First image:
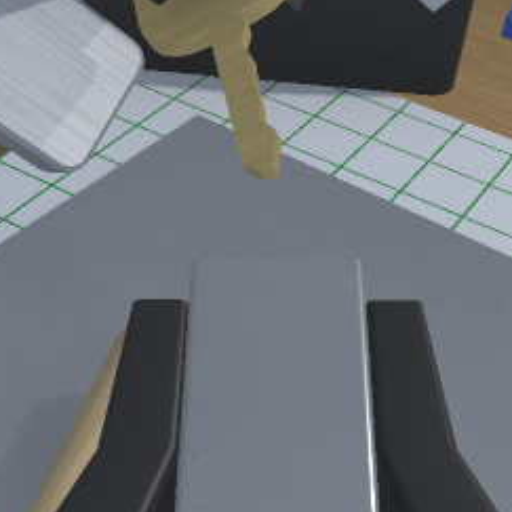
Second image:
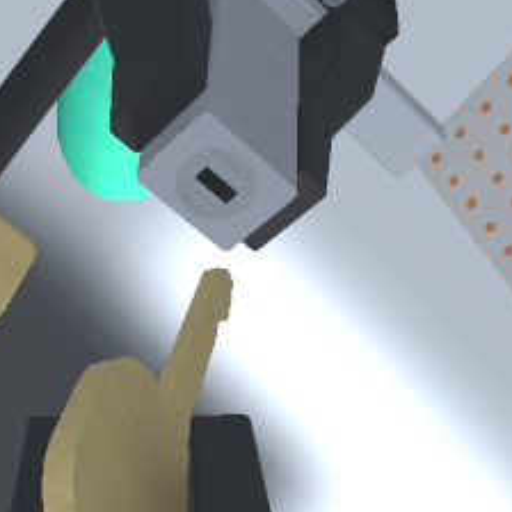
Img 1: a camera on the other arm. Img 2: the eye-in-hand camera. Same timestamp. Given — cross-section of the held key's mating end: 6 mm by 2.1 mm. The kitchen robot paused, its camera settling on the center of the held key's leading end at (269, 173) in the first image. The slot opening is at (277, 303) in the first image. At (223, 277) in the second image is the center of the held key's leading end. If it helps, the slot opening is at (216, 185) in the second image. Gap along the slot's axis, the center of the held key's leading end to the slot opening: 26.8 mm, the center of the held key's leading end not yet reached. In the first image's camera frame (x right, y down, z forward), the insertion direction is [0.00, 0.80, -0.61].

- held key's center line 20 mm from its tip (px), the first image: (243, 81)
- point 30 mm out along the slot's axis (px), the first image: (277, 133)
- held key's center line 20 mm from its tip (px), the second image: (191, 362)
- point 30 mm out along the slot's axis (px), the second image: (205, 315)
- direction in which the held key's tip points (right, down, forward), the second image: [0.25, -0.64, 0.73]
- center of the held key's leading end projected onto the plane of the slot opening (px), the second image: (231, 162)
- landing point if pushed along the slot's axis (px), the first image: (267, 326)
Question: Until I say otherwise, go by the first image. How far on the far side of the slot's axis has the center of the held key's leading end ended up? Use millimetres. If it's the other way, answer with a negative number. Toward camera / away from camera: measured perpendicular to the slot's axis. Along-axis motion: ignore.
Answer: 4.2
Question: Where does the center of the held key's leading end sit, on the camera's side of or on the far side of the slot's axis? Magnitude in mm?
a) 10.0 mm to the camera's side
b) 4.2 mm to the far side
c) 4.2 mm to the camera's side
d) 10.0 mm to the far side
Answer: b
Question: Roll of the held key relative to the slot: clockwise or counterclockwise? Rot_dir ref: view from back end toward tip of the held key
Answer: clockwise
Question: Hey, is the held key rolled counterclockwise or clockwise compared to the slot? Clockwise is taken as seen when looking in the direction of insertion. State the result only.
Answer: clockwise
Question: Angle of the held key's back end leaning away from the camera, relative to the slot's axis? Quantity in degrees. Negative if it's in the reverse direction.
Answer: 0
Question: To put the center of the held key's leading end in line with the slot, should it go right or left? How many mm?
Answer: 1.1 mm right
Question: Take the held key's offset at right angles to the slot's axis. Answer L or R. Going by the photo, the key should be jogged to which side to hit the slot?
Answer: R
